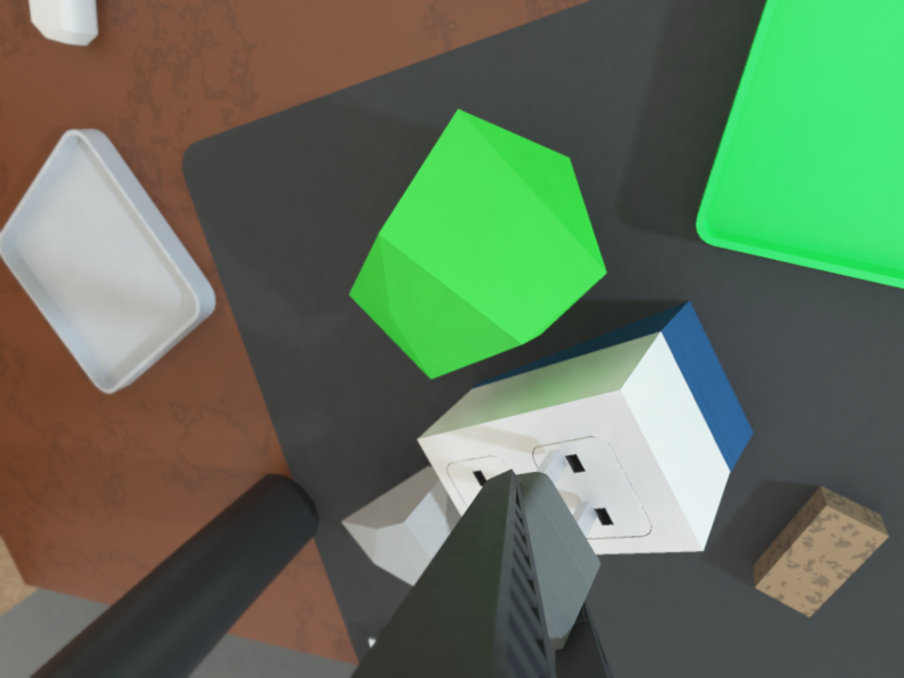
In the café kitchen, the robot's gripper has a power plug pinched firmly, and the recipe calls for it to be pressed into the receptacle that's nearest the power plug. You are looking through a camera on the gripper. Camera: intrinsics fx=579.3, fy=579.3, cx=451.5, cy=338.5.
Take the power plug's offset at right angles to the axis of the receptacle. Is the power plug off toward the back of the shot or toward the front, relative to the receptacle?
Toward the front
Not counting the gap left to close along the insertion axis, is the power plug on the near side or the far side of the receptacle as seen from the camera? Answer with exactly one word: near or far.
near
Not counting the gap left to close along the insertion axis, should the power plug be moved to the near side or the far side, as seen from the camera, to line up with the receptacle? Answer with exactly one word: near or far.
far
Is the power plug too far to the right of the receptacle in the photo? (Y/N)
N
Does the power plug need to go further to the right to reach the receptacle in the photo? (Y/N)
Y
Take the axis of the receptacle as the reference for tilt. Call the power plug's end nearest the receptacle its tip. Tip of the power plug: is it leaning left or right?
Left.
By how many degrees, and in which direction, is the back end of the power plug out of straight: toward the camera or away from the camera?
2.0°, away from the camera
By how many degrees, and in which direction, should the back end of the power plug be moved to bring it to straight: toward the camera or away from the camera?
2.0°, toward the camera
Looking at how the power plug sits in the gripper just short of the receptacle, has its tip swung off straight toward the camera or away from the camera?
Its tip has swung 2.0° toward the camera.
